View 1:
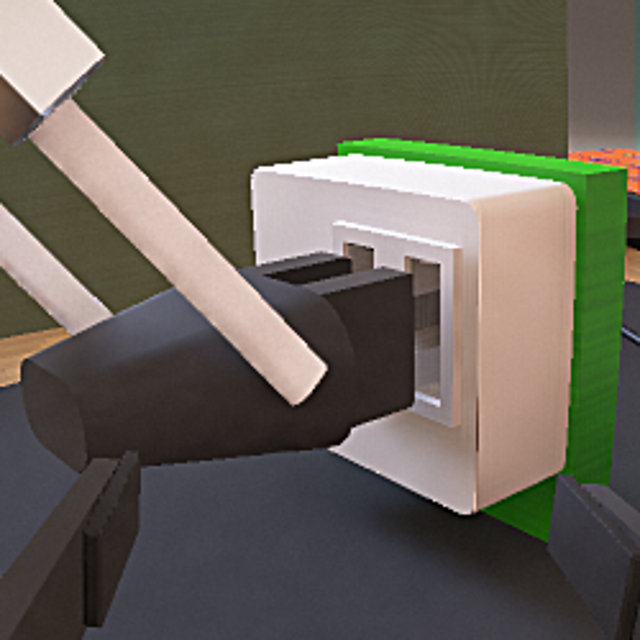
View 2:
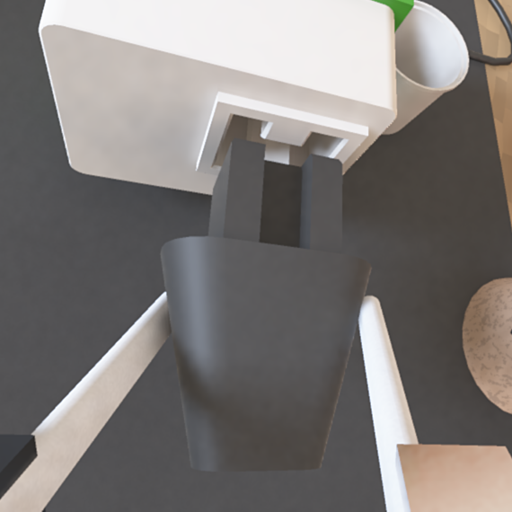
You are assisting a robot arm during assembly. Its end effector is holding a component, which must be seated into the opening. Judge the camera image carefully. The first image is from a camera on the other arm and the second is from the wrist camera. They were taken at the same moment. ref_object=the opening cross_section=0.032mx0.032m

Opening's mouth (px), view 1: [390, 321]
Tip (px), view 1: [371, 325]
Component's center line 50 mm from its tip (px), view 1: [186, 376]
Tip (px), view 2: [274, 172]
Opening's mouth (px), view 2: [275, 155]
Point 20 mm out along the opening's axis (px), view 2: [271, 216]
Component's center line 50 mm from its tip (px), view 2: [264, 340]
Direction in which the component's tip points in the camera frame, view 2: [0.02, -0.95, 0.33]
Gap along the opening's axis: 5.9 mm
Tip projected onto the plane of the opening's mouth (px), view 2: [275, 154]
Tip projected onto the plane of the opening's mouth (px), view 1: [389, 320]
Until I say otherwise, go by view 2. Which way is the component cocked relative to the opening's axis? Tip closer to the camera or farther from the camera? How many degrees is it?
0°
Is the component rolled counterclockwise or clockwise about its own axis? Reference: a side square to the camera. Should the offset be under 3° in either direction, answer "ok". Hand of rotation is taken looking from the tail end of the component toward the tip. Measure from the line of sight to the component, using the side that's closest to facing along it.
Clockwise
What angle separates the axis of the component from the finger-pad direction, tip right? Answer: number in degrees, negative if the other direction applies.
0
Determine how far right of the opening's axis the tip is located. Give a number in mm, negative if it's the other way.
0.0
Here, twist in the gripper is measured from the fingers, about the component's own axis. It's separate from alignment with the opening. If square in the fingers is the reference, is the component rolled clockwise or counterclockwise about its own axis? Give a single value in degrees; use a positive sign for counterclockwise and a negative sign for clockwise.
-21
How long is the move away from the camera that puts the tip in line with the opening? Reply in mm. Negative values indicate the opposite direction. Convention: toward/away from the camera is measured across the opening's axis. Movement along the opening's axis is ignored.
0.2
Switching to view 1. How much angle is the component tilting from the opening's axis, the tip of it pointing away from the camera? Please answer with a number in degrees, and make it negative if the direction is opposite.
0
